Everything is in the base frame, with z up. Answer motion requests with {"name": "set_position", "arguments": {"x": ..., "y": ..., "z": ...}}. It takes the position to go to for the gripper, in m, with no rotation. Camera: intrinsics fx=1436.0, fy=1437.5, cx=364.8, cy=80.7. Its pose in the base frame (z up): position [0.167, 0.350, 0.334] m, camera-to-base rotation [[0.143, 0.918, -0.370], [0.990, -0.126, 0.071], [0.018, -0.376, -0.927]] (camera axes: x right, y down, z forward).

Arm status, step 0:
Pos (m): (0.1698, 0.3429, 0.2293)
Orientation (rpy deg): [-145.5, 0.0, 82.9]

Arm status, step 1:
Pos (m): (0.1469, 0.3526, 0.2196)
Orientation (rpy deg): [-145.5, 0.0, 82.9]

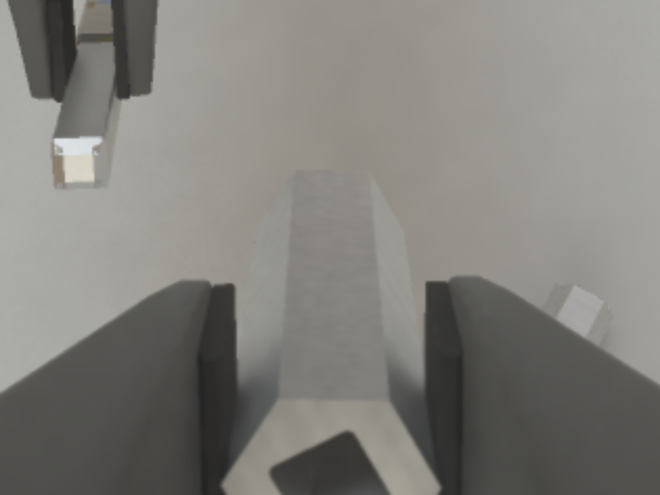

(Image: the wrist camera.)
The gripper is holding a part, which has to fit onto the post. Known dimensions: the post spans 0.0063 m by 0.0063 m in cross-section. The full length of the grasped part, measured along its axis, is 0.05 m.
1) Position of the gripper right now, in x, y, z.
(0.1469, 0.3526, 0.2196)
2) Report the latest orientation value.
[-145.5, 0.0, 82.9]
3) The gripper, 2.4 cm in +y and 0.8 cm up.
{"name": "set_position", "arguments": {"x": 0.1469, "y": 0.3766, "z": 0.2276}}
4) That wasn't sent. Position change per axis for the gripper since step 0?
(-0.0229, 0.0097, -0.0097)
